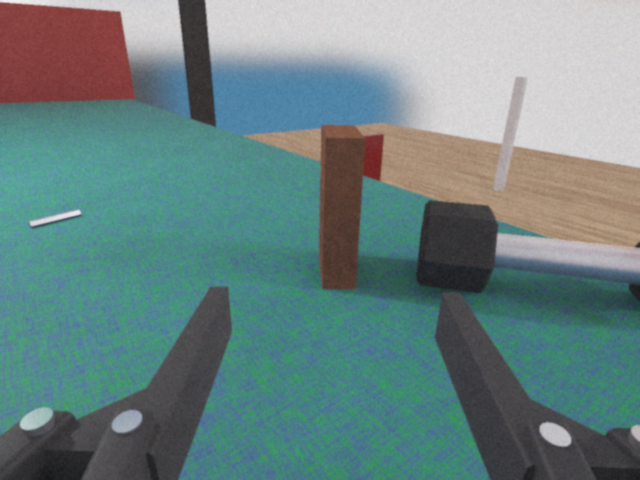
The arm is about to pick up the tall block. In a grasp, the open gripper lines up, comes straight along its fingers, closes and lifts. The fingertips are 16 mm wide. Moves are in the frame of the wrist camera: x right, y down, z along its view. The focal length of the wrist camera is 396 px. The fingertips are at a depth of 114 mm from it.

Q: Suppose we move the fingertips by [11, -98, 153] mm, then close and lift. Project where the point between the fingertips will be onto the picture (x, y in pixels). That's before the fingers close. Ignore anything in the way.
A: [341, 126]

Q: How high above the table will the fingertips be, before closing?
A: 107 mm

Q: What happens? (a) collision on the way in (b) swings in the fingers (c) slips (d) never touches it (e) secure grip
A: e
